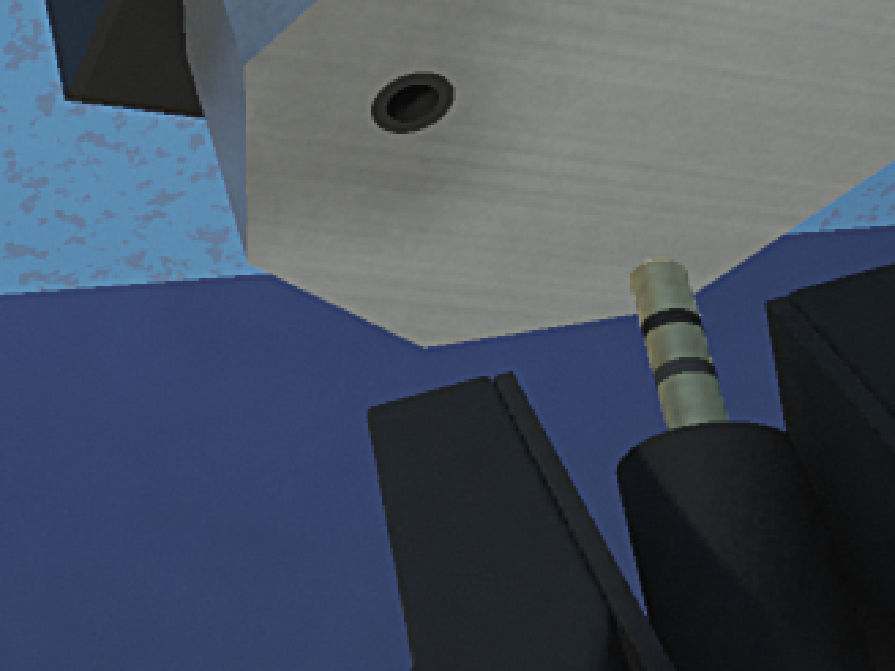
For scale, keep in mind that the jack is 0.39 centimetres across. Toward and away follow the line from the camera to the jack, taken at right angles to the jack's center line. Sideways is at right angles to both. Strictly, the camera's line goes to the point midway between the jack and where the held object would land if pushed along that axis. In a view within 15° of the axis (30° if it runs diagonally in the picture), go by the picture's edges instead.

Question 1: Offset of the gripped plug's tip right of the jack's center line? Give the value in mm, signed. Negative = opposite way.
9.6

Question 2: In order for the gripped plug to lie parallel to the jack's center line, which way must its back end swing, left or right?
Right

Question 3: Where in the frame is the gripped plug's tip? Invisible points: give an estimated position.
(656, 269)

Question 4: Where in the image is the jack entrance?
(412, 102)

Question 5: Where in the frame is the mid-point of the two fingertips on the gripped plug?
(667, 489)

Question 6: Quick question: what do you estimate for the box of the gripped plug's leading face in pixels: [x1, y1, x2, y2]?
[636, 258, 676, 280]

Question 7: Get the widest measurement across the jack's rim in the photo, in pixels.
54

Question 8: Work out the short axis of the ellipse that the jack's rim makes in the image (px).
35

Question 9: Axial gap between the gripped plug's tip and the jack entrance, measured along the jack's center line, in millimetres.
17.8 mm

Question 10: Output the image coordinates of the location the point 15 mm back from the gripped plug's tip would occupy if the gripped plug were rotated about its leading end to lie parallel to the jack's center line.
(765, 471)

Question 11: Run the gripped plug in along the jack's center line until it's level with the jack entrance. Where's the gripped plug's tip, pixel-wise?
(553, 80)
